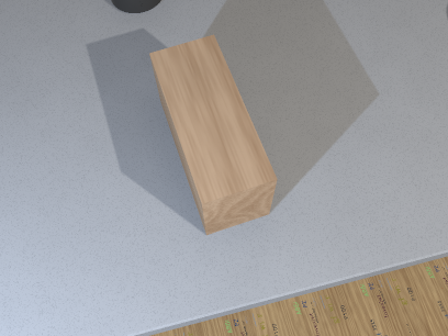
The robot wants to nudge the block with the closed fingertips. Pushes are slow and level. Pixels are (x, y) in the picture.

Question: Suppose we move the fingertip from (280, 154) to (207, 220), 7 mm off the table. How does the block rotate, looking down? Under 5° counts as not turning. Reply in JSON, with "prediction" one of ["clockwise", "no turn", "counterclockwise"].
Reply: {"prediction": "clockwise"}
